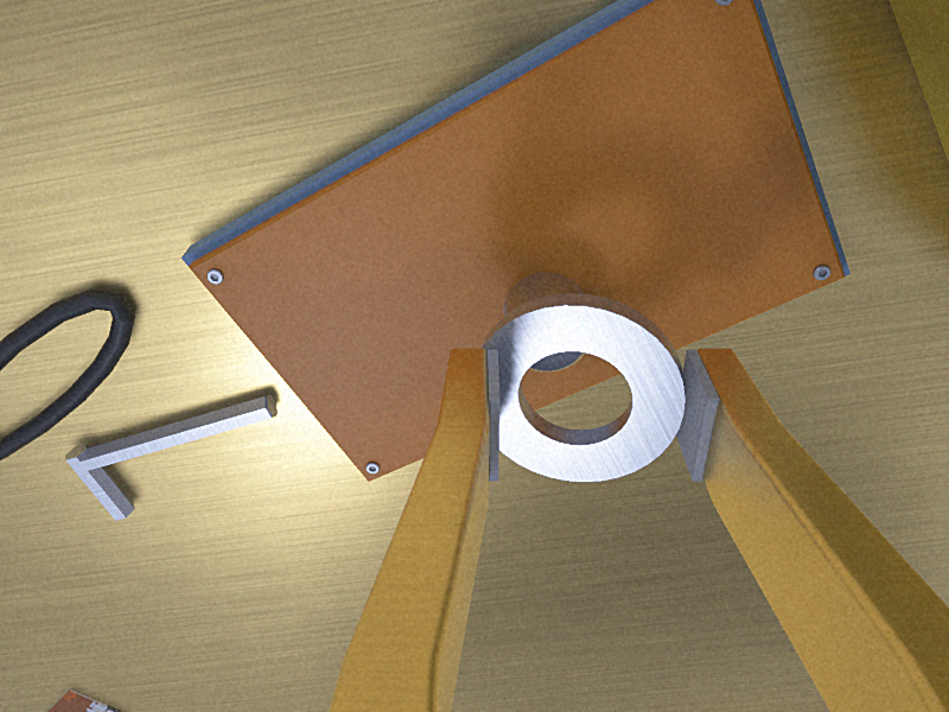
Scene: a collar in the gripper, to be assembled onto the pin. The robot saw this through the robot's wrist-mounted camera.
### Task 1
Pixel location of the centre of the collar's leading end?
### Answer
(576,385)
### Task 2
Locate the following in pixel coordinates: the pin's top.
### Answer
(548,338)
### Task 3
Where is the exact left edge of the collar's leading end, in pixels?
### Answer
(477,389)
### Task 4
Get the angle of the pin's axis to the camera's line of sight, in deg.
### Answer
32°
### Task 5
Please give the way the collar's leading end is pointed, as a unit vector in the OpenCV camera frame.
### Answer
[0.20, -0.53, 0.83]
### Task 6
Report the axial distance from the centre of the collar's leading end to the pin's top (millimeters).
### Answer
16 mm
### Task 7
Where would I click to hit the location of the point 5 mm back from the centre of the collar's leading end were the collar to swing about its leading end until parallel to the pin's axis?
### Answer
(578,397)
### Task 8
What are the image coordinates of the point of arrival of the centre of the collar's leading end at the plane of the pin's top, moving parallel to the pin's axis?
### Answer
(570,349)
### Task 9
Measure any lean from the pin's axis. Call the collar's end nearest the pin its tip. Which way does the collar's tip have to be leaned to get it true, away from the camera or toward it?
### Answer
Toward
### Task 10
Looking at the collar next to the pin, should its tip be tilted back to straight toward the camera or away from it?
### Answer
Its tip should be tilted back toward the camera.
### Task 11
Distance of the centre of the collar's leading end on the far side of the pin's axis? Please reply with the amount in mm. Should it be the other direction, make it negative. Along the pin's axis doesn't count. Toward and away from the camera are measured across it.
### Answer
4
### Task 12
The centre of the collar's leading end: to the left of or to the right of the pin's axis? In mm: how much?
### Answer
Right, 5 mm
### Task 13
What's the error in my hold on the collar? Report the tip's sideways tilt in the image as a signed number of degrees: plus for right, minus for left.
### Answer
10°
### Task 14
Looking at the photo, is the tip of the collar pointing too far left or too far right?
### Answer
It's pointing too far right.
